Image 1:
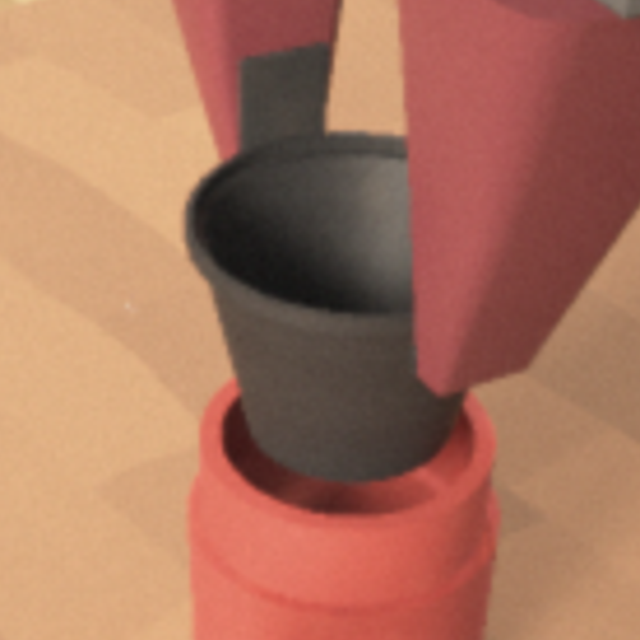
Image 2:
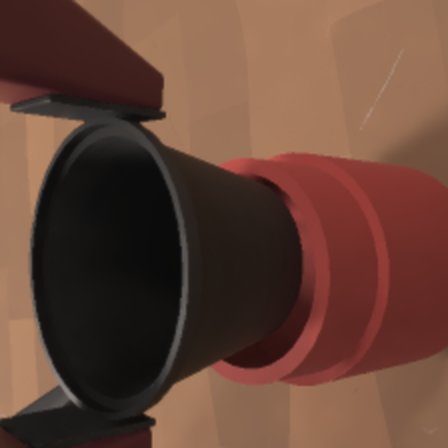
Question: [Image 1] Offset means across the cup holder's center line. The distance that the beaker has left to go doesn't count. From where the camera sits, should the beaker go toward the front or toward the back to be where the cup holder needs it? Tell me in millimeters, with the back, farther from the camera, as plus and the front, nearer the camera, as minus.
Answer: -2 mm
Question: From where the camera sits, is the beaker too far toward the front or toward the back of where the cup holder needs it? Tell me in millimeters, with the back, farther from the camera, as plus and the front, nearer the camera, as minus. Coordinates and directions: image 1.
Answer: +2 mm
